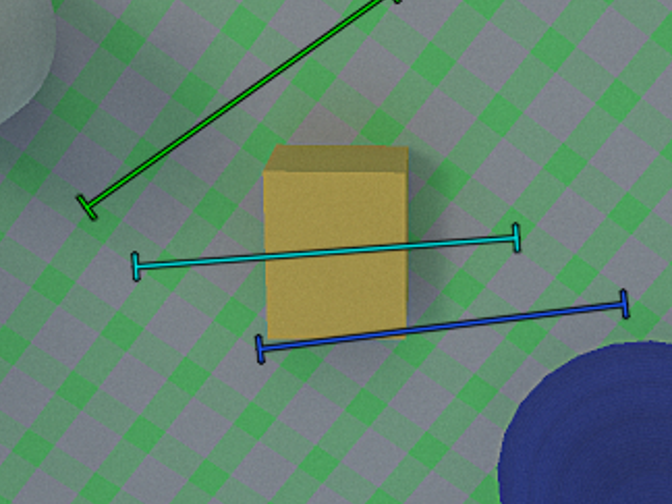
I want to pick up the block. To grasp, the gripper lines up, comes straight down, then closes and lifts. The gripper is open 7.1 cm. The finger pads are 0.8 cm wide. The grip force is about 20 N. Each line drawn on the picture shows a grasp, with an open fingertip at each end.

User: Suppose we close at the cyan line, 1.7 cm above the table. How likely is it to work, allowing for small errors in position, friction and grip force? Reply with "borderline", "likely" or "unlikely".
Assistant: likely
